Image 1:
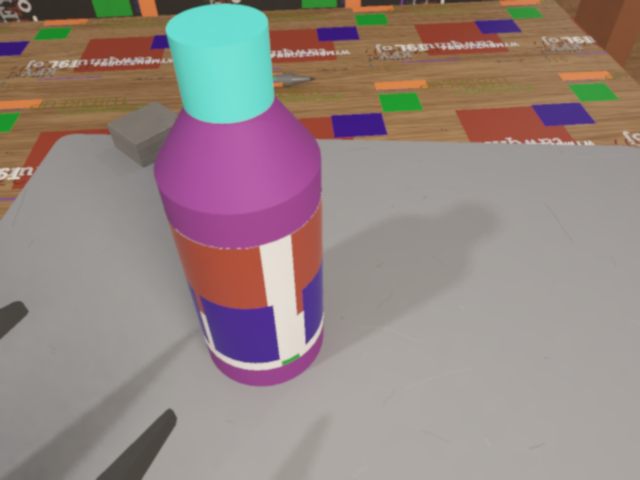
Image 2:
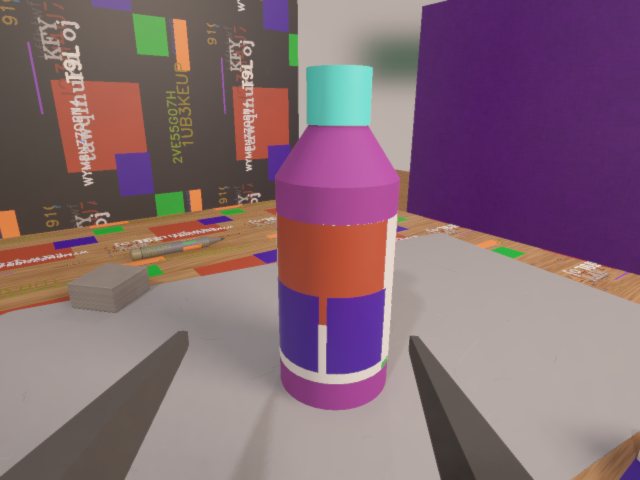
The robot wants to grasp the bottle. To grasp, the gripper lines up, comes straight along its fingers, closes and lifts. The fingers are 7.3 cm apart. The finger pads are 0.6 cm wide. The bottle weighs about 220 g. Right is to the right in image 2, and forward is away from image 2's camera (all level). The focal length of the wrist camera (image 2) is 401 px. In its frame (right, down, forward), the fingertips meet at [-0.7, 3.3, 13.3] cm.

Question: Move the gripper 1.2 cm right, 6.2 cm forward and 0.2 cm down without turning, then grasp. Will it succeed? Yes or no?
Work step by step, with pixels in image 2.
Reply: Open fingertips: [254, 272] and [407, 274]
Their height above the table: 6.1 cm
Way in: clear.
The fingers overlap it by 2.2 cm from their tips.
Width at the pads: 5.3 cm
Once gripped, the pads press on it about 15° from head-on.
Weight: about 220 g
Center of mass: [335, 263]
The pads can hold that.
Answer: Yes

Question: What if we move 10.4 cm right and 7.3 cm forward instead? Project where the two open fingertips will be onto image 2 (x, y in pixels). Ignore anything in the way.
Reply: [439, 259] and [585, 261]

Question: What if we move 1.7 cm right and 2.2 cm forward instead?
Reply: [249, 306] and [440, 310]

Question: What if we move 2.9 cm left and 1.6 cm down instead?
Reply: [110, 378] and [321, 383]

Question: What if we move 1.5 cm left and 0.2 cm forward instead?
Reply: [144, 334] and [361, 339]
